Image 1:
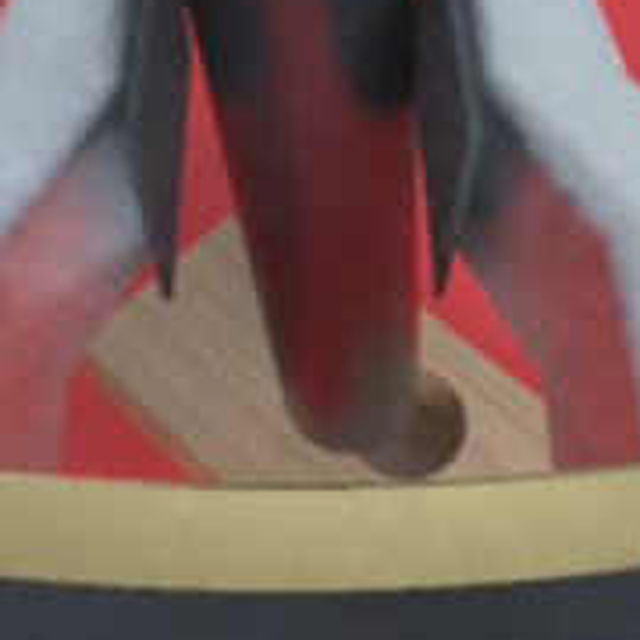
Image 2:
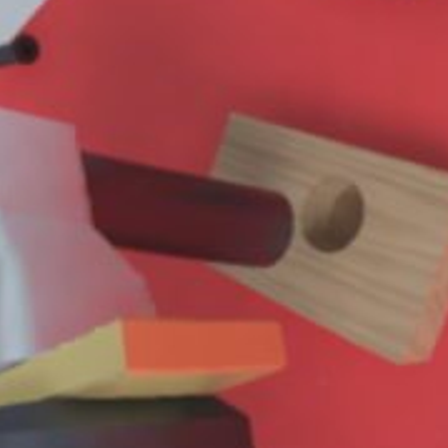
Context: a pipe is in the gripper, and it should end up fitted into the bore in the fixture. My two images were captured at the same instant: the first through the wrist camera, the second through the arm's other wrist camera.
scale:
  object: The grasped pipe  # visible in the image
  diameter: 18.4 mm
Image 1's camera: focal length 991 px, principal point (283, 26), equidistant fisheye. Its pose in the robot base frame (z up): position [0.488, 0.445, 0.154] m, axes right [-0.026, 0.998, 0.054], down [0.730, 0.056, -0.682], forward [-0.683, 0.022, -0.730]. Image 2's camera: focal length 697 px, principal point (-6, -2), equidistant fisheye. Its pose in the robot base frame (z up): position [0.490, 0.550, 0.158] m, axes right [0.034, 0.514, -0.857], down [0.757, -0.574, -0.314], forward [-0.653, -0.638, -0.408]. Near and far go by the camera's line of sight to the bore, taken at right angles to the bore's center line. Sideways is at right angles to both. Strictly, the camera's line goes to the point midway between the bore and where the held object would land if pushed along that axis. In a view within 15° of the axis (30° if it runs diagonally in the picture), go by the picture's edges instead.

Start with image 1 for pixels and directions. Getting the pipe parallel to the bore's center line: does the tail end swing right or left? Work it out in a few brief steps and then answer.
Tip at (351, 392)
50 mm back along its center line: (321, 152)
If it were straight, that would be at (411, 188)
The difference has a component of 99.1 px left
At about 10.66 px/mm, that's 99.1 / 10.66 = 9.3 mm
Its tail end leans asin(9.3 / 50) = 11° that way, so its tip points right
So: Right

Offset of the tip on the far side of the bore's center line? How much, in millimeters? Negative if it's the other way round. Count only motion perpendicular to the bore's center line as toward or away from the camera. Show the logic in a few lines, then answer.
Image 1: tip at (351, 392), bore at (405, 421)
Image 2: tip at (267, 229), bore at (331, 214)
Let g be the gap along the axis, d the offset away from image 1's camera, and s the offset to the right in image 1
s ≈ -8.6 mm
In image 1 it looks 0.6 mm out along the axis: 0.38 g + 0.92 d + 0.07 s = 0.6
In image 2 it looks 14.0 mm out along the axis: 0.56 g + 0.18 d - 0.81 s = 14.0
Solving: g = 14.0 mm, d = -4.5 mm
So: -4.5

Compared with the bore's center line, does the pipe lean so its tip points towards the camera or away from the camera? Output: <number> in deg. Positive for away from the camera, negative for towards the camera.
-1
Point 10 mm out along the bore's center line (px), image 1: (416, 396)
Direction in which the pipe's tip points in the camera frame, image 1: [0.11, 0.74, 0.66]
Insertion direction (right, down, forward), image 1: [-0.05, 0.68, 0.73]
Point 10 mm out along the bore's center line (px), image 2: (308, 209)
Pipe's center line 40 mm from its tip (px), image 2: (118, 204)
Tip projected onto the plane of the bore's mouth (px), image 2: (302, 234)
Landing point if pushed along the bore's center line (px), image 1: (340, 427)

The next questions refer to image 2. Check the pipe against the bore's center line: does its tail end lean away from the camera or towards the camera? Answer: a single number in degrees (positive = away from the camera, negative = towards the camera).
11

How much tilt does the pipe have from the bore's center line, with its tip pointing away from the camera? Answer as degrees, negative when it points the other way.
-11

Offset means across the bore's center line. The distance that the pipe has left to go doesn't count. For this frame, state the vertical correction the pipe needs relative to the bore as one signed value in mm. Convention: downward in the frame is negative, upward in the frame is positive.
+6.0 mm

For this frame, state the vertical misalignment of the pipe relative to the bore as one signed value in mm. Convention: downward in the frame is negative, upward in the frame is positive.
-6.0 mm
